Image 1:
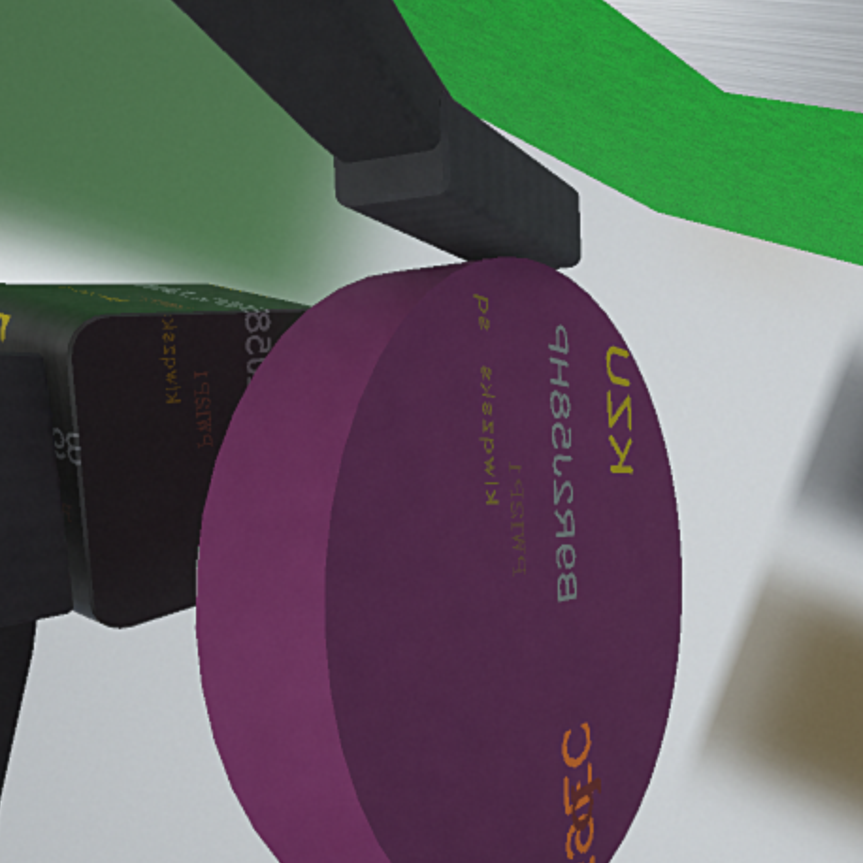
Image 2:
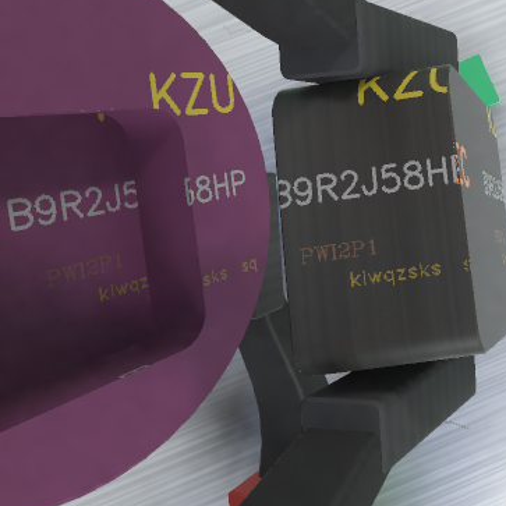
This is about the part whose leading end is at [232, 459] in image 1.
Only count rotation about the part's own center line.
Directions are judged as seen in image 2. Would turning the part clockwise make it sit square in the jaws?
No
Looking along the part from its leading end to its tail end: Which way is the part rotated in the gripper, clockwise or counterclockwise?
Counterclockwise
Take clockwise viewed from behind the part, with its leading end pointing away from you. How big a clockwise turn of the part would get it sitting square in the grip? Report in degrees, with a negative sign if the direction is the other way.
-8.0
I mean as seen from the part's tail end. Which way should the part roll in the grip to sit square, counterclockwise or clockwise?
Counterclockwise
